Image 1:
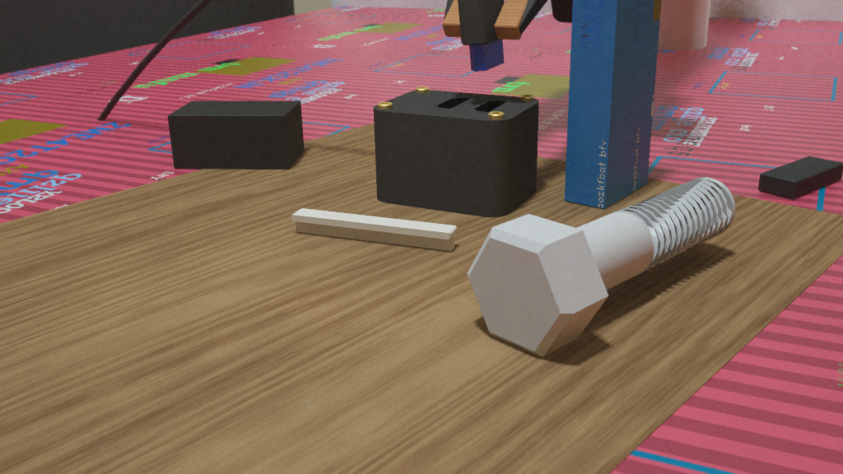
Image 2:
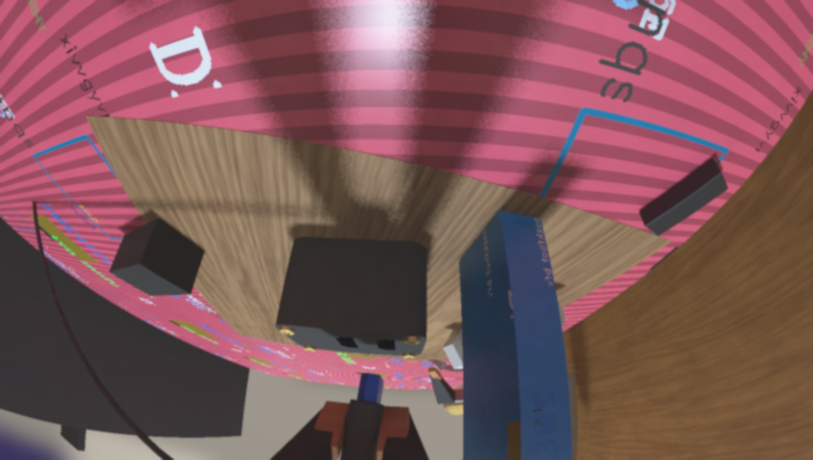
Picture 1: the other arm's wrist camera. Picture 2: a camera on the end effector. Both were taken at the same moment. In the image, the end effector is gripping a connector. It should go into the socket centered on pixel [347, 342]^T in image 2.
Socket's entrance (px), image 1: (452, 102)
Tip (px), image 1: (486, 67)
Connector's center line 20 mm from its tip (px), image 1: (482, 14)
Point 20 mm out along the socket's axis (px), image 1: (452, 51)
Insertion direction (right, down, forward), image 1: [0.02, 0.93, 0.36]
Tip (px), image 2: (373, 376)
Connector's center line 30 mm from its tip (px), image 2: (360, 453)
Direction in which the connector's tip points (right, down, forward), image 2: [0.13, -0.82, 0.55]
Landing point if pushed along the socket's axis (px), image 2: (375, 341)
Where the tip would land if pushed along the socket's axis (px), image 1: (486, 102)
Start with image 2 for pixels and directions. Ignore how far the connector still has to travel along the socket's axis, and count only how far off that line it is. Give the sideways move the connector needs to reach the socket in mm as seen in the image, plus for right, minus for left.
-11.1 mm
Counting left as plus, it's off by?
-11.1 mm
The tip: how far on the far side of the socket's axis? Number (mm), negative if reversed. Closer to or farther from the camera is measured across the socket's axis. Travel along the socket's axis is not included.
-7.5
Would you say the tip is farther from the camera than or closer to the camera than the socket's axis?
Closer
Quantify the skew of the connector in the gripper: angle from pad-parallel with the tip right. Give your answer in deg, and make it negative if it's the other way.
5
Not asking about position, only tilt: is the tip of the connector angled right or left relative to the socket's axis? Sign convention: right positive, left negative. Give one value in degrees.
5
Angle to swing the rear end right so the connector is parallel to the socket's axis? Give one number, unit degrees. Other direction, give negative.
5
